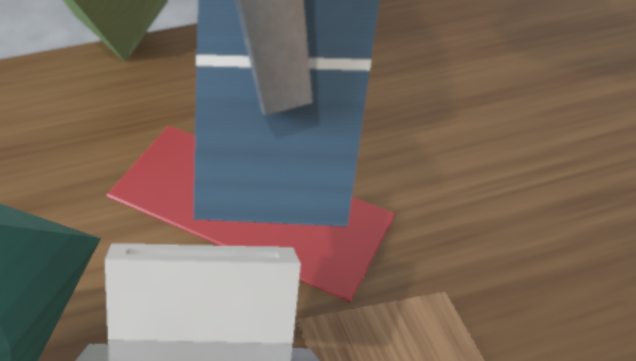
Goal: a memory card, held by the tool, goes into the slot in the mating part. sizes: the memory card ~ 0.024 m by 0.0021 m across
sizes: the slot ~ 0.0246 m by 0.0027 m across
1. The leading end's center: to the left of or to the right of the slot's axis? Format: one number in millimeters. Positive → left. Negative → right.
-10.4

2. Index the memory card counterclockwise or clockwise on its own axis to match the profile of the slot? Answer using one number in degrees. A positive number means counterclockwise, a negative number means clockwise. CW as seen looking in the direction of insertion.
5

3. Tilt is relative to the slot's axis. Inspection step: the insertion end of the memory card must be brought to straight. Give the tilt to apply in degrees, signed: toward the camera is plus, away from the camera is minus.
2°

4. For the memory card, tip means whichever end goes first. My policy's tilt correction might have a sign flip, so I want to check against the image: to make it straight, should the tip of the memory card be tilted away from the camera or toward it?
The tip should be tilted toward the camera.

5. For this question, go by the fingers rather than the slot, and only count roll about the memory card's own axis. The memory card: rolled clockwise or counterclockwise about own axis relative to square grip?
Clockwise
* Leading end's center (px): [269, 221]
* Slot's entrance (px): [202, 253]
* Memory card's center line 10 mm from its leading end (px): [274, 156]
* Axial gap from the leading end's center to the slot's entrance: 5.5 mm
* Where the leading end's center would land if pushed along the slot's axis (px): [267, 255]
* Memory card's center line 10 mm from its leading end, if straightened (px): [274, 156]
